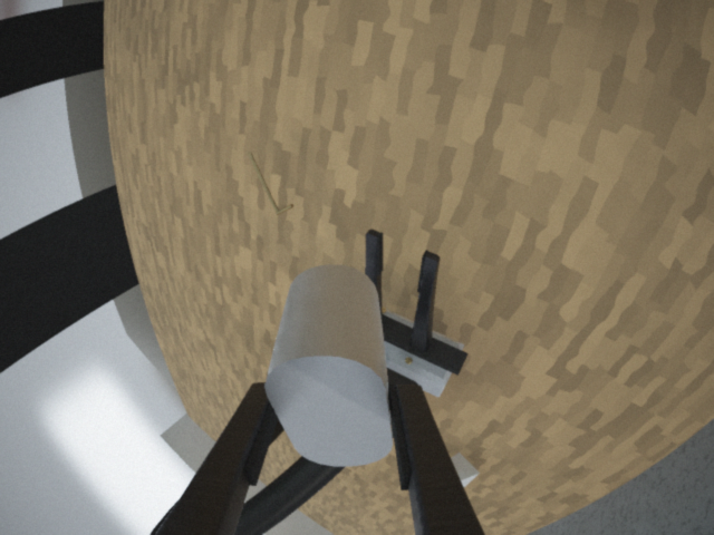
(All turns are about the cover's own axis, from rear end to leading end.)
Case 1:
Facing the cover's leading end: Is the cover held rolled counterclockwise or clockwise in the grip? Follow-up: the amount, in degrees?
clockwise, 8°

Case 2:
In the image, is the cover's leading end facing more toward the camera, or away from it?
away
